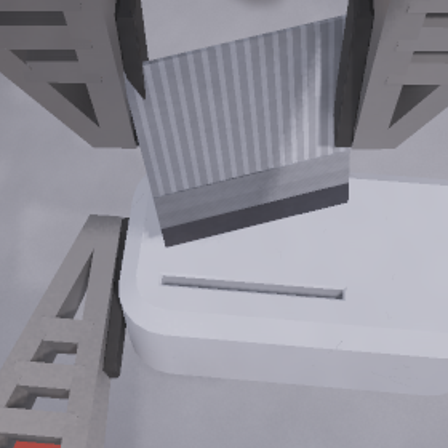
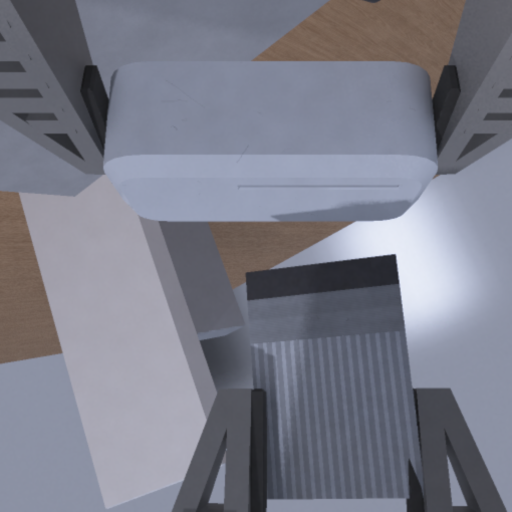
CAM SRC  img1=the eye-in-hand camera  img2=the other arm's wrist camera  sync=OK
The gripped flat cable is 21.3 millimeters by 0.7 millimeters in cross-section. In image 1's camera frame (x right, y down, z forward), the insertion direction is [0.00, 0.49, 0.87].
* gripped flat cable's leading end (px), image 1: [256, 222]
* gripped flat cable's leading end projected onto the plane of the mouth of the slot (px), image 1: [255, 260]
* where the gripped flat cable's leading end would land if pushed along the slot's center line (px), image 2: [316, 195]
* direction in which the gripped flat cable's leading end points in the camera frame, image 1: [0.07, 0.55, 0.83]
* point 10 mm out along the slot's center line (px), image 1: [253, 249]
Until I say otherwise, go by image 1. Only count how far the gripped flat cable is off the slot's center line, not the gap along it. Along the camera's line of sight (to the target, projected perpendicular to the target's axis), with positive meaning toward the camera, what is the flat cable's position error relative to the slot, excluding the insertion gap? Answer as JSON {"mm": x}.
{"mm": -3}
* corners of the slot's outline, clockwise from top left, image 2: [239, 186], [399, 186], [398, 189], [240, 189]
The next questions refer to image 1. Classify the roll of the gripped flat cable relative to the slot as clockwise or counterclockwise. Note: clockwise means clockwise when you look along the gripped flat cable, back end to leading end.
counterclockwise
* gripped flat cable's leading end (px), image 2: [318, 263]
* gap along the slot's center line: 10 mm
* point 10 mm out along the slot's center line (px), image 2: [321, 258]
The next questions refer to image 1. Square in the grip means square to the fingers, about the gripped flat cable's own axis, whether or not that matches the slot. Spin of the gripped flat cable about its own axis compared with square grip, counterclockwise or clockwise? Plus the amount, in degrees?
14° counterclockwise
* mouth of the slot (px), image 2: [319, 187]
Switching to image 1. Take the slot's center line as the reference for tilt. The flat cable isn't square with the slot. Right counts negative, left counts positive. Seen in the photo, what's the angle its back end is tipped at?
4°
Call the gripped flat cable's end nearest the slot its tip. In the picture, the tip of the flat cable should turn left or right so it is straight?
left
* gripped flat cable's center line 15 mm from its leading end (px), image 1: [248, 143]
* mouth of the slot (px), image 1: [252, 286]
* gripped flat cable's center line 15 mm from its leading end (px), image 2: [328, 376]
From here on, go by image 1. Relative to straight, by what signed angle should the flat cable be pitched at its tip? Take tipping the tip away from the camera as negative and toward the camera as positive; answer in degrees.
-4°
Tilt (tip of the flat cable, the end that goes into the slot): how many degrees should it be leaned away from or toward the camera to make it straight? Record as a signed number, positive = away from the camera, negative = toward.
4°
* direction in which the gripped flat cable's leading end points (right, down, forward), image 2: [-0.08, -0.97, 0.24]
